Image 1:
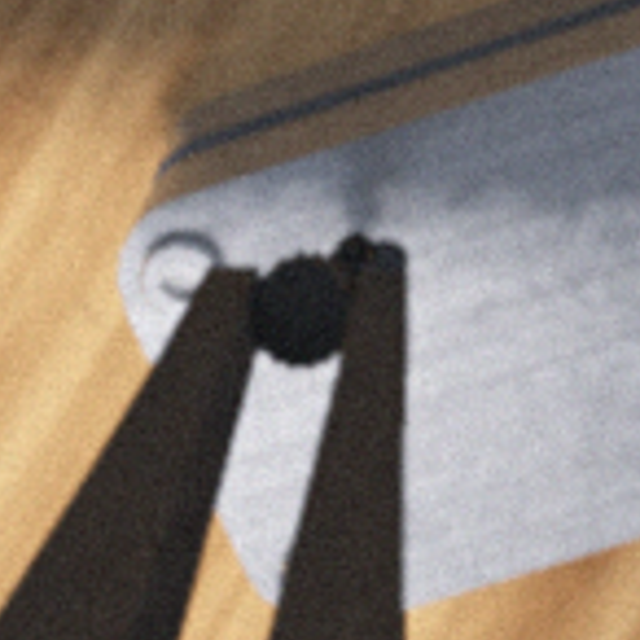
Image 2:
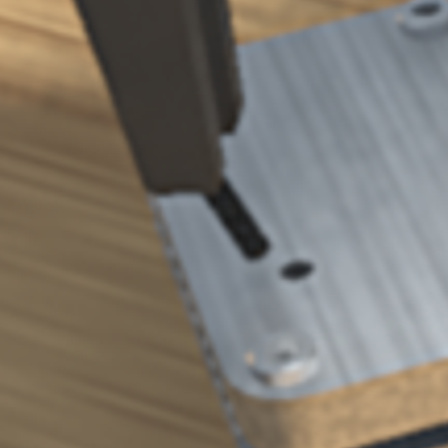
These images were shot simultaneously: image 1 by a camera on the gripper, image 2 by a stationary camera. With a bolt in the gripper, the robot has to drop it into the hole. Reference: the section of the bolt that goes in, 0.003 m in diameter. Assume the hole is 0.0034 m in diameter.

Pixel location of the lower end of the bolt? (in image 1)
[357, 251]
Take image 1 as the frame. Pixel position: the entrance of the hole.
[387, 259]
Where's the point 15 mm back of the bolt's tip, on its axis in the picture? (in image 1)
[308, 306]
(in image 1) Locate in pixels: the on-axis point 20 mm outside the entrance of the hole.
[353, 415]
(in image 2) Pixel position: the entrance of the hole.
[297, 270]
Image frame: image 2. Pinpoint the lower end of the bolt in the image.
[258, 251]
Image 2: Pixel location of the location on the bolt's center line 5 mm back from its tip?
[233, 214]
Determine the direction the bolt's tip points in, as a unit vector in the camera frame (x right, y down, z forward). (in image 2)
[0.32, 0.66, 0.67]
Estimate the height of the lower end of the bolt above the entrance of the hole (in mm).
4 mm
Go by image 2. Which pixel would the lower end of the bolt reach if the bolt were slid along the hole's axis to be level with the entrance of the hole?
[266, 282]
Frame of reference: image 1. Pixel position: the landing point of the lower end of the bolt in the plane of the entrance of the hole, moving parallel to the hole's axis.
[363, 226]
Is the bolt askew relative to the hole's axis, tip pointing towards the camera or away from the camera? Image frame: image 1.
Away
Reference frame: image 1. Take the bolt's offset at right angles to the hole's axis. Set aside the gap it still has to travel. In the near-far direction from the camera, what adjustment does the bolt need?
Move it farther from the camera.
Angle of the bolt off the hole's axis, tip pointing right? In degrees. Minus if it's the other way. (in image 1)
+9
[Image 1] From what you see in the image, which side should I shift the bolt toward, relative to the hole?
The right
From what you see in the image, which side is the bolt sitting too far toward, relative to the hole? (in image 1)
The left
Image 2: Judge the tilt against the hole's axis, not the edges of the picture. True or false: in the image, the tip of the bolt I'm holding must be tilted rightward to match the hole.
False
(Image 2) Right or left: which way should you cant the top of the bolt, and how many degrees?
Right, 17 degrees
